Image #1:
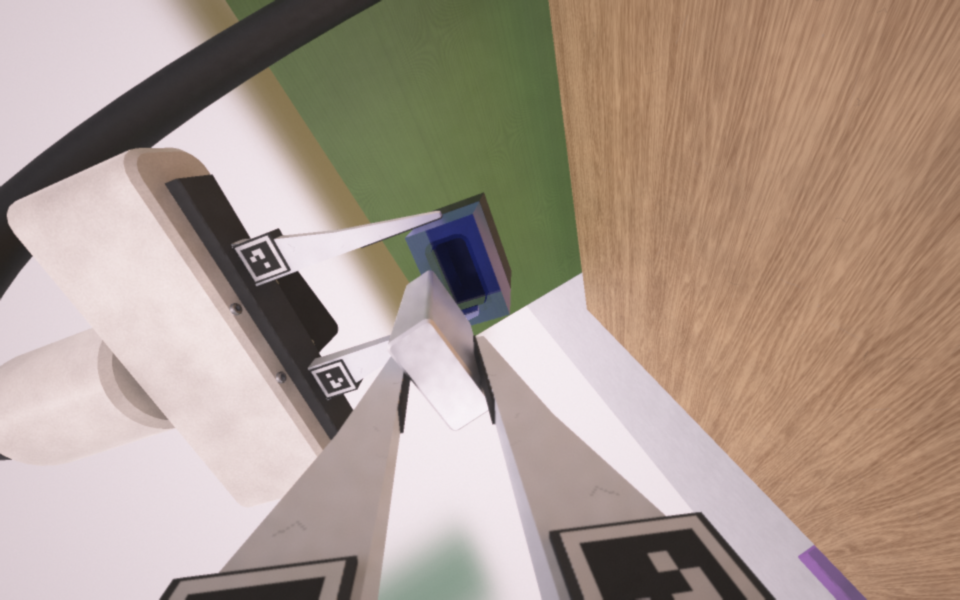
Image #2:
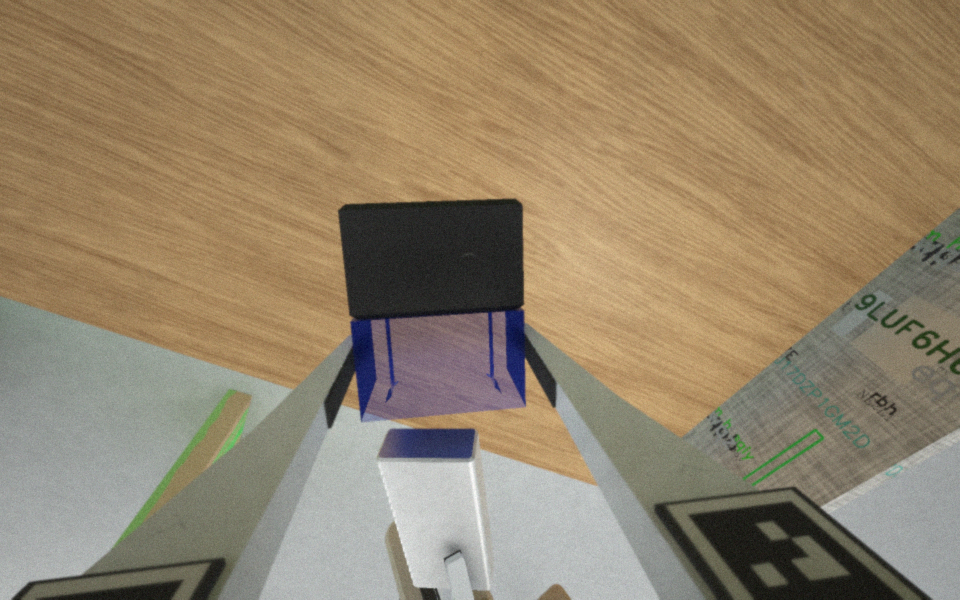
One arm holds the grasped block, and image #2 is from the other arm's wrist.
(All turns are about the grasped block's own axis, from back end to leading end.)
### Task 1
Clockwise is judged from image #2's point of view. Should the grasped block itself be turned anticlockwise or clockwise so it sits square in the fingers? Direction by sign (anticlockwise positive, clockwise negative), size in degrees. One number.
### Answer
31
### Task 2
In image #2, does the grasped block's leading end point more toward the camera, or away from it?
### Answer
toward
